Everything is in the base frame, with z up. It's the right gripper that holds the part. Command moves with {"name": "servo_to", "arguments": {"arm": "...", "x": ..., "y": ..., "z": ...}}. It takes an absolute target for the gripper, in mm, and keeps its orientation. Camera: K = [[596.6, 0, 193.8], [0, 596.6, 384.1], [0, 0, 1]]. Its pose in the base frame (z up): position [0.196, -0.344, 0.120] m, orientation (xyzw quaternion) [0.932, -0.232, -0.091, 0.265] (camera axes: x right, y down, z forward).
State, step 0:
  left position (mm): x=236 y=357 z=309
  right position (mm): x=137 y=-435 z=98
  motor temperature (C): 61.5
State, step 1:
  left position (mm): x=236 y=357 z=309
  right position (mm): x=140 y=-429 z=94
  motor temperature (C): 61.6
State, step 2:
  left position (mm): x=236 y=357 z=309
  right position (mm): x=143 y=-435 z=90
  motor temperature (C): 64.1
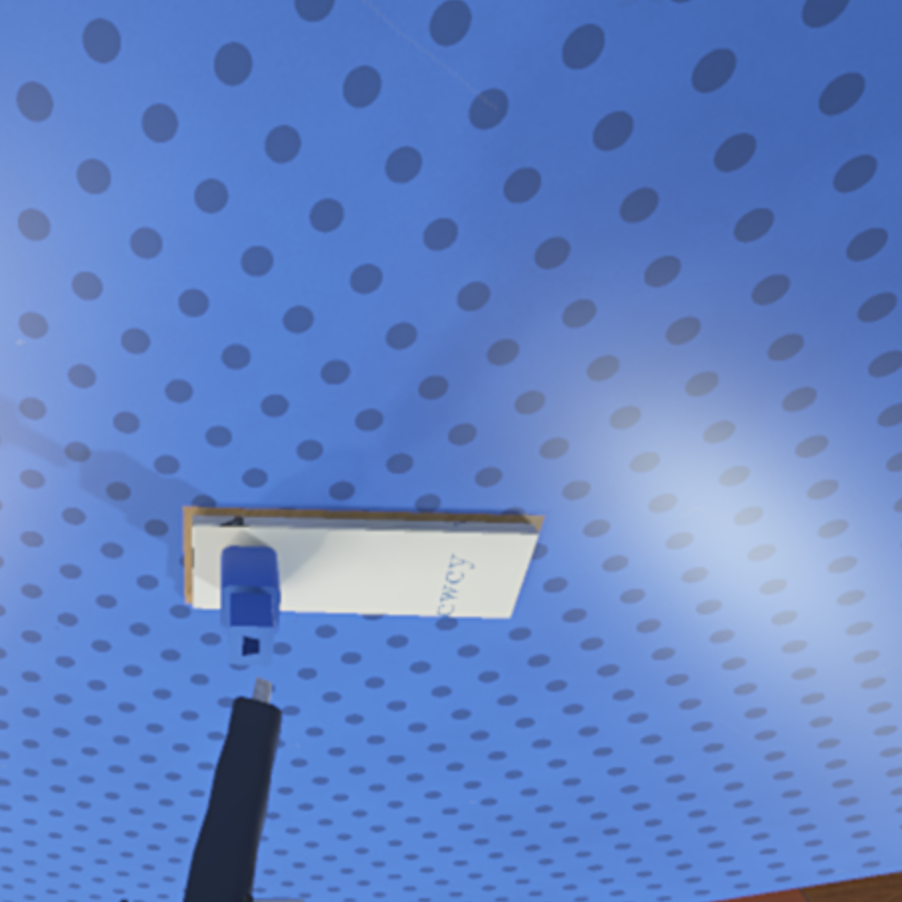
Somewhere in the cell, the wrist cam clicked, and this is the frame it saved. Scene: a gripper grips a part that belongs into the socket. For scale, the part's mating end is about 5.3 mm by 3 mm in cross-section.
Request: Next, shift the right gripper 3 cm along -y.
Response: {"name": "servo_to", "arguments": {"arm": "right", "x": 143, "y": -465, "z": 90}}
